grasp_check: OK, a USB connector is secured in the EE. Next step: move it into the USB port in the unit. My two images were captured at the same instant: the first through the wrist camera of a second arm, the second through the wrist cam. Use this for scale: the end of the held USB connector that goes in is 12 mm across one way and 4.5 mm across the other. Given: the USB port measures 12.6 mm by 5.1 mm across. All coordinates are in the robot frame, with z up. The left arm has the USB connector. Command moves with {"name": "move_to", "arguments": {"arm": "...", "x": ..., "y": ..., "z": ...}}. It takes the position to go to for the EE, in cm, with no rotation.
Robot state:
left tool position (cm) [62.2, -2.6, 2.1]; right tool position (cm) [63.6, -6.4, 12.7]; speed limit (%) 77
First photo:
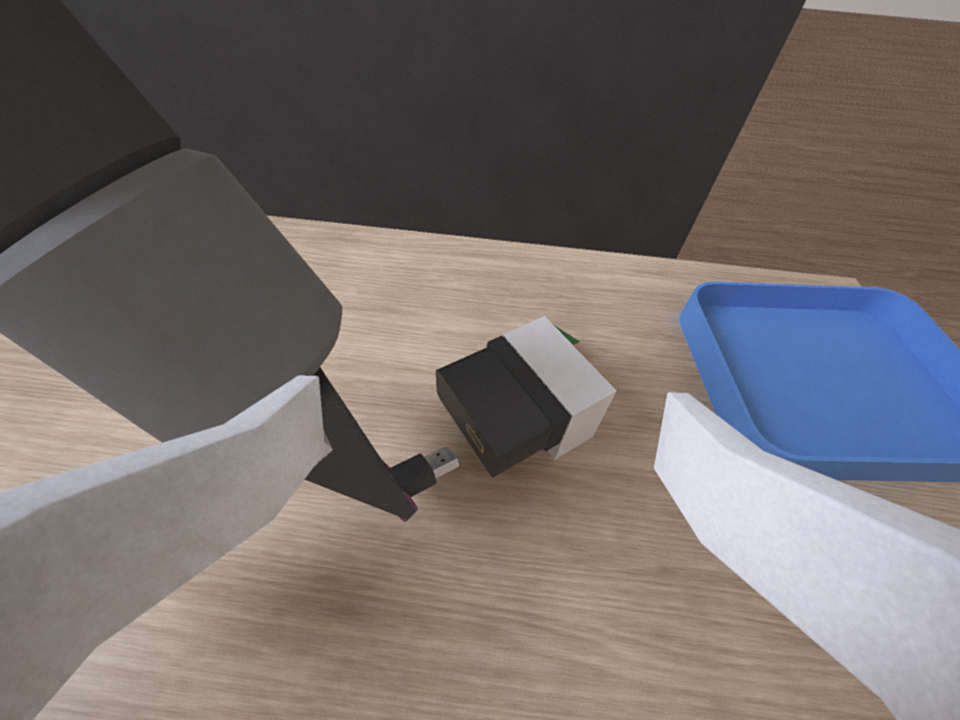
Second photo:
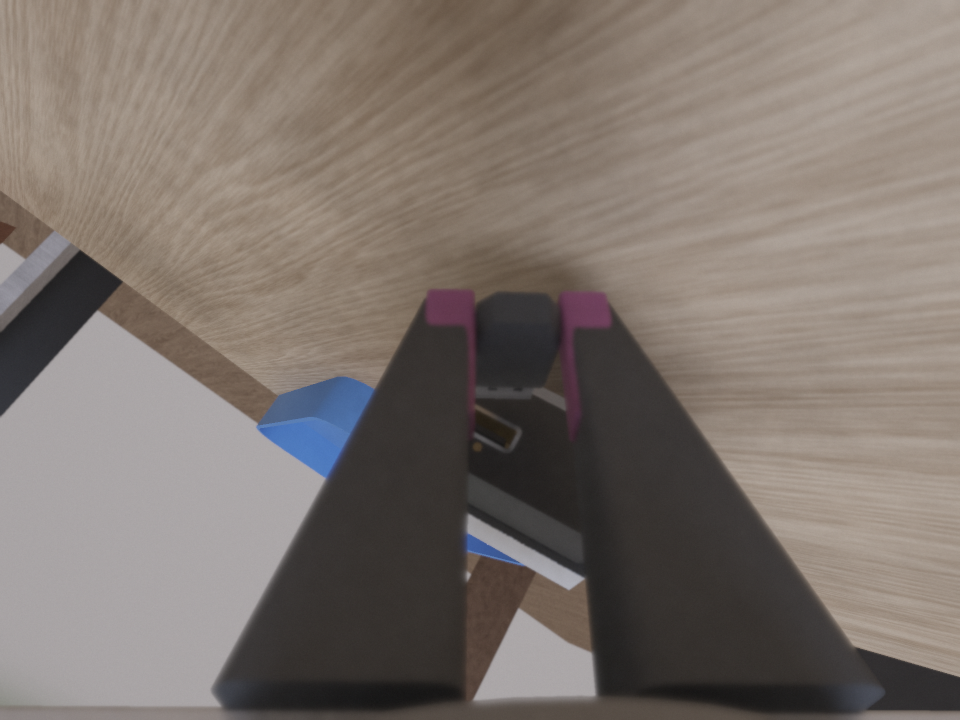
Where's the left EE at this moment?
[62.2, -2.6, 2.1]
